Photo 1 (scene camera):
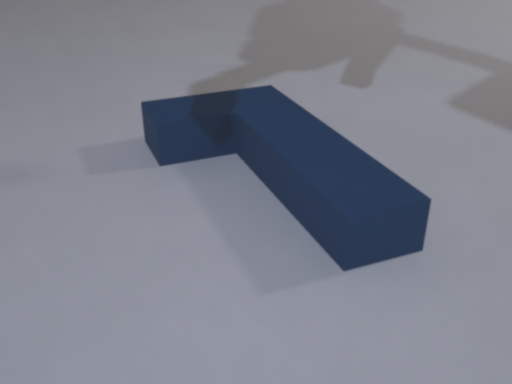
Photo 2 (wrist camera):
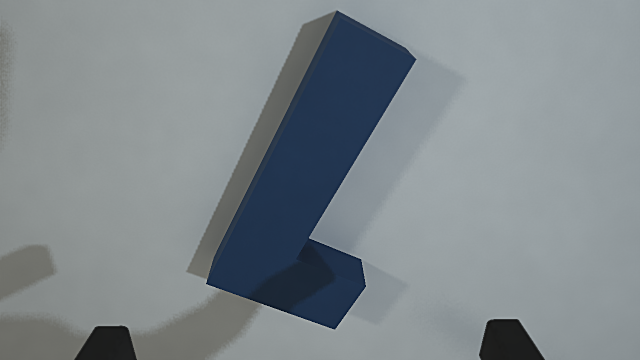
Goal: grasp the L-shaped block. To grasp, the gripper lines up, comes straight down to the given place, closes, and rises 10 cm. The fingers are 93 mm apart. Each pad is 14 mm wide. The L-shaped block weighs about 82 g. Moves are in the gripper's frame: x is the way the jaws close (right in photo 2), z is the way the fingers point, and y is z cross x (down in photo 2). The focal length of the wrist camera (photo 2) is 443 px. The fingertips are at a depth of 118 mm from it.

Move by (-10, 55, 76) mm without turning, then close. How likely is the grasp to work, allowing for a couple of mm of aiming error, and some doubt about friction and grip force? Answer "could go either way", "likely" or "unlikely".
unlikely

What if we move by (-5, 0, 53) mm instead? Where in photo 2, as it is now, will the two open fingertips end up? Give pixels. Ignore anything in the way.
(169, 231) and (420, 228)

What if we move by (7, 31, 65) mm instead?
(215, 274) and (431, 271)

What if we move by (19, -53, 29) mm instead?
(205, 115) and (549, 114)
